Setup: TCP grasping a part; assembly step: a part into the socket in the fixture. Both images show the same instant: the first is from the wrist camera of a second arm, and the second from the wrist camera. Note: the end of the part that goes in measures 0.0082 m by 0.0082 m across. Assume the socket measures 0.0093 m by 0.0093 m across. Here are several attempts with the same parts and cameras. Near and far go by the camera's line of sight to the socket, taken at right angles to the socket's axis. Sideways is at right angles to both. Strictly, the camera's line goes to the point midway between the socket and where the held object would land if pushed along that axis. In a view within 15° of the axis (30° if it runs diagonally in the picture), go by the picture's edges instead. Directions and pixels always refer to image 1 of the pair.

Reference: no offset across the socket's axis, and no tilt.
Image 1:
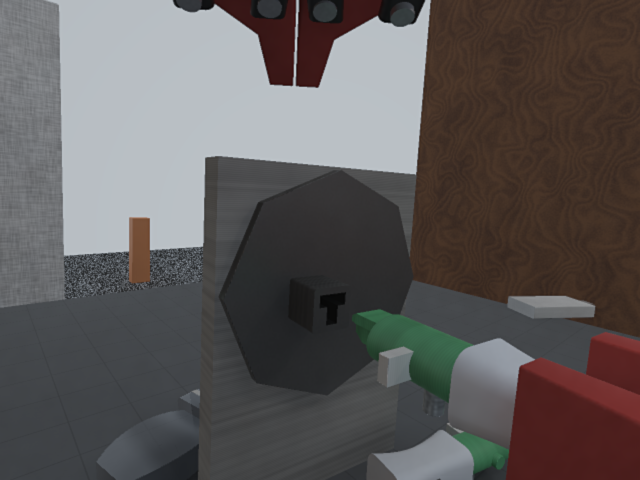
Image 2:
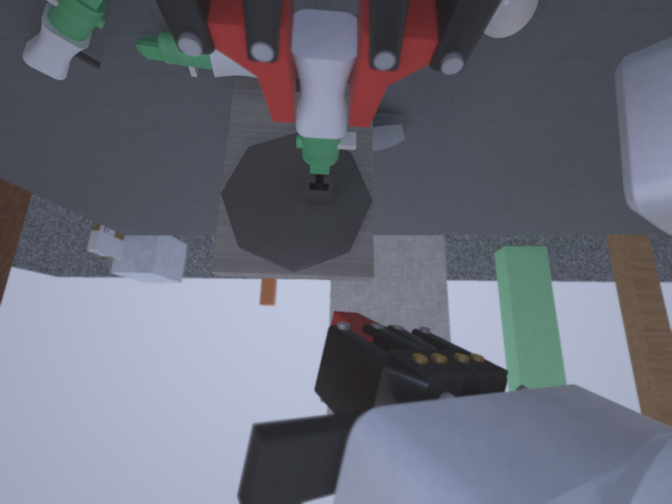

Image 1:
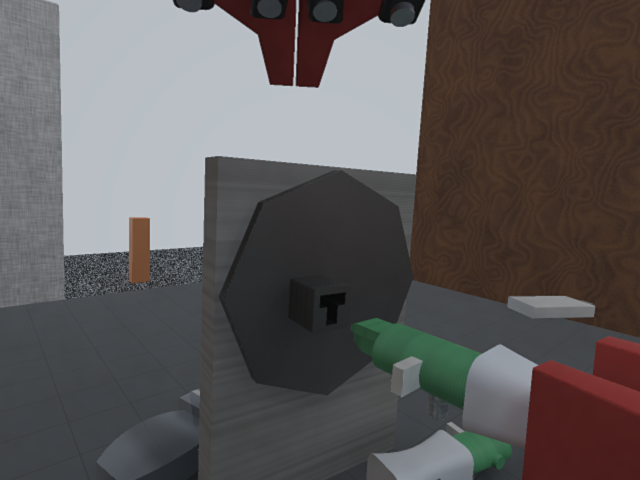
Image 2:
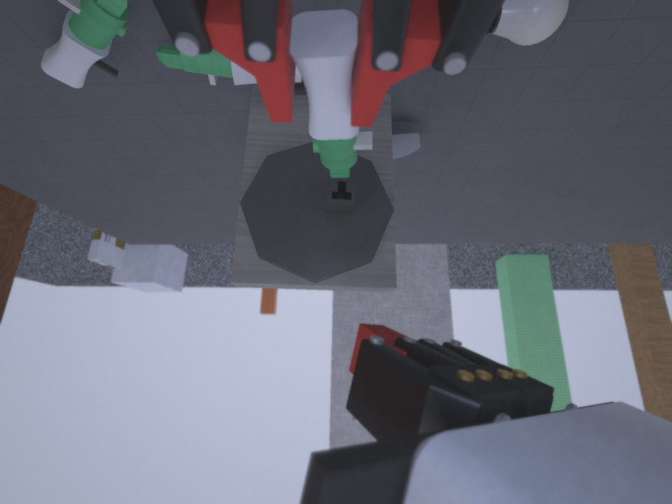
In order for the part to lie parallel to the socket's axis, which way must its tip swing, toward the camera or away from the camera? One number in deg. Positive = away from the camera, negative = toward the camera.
8
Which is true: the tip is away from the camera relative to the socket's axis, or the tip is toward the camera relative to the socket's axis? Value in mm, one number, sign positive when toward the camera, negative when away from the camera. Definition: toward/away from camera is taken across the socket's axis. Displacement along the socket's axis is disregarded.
-3
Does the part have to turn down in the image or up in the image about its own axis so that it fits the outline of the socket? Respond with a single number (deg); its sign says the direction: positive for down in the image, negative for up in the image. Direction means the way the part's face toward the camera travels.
0
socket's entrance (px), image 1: (332, 309)
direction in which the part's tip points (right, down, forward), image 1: [-0.66, -0.12, 0.74]

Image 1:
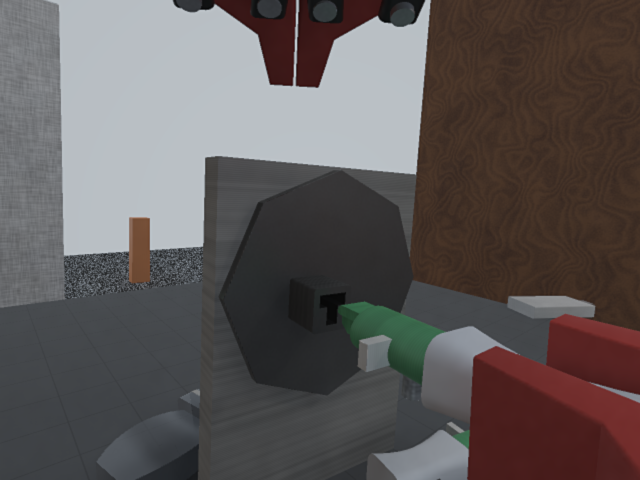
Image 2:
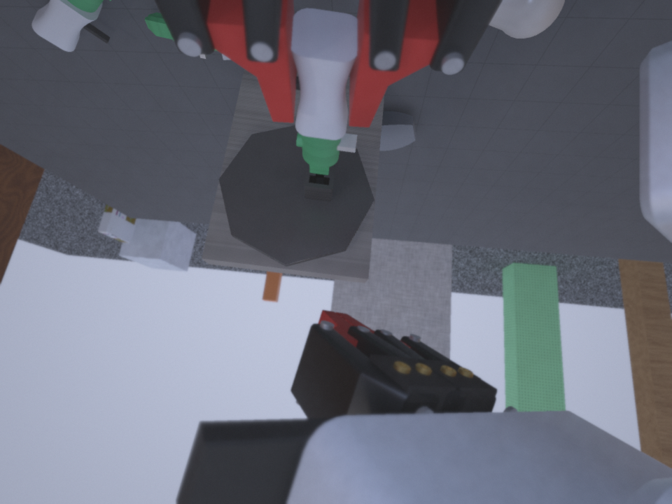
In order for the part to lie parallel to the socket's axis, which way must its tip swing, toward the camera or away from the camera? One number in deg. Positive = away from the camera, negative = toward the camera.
0
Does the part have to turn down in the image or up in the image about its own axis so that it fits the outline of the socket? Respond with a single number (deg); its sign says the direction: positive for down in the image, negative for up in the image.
0
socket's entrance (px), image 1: (332, 309)
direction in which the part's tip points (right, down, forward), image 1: [-0.55, -0.12, 0.83]

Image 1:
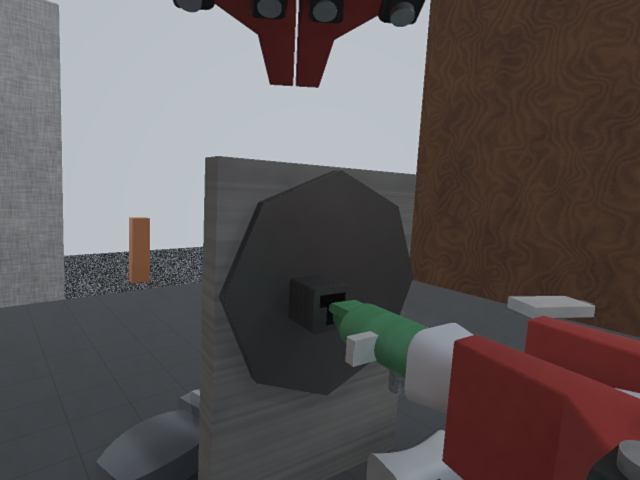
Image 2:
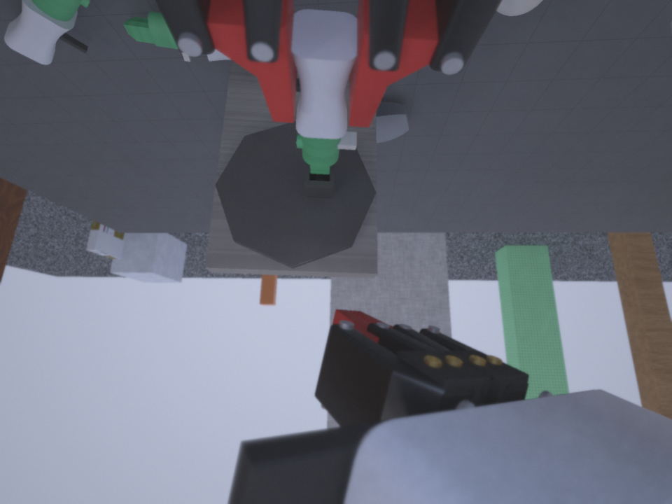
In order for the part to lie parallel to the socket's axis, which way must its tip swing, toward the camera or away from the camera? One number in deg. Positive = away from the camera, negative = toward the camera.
0
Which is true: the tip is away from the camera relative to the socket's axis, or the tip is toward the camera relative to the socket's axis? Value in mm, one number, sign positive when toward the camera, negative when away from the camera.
0
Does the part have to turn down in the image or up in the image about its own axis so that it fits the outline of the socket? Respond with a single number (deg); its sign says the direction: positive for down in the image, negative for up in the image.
0
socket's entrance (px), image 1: (332, 309)
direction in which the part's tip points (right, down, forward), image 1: [-0.55, -0.12, 0.83]
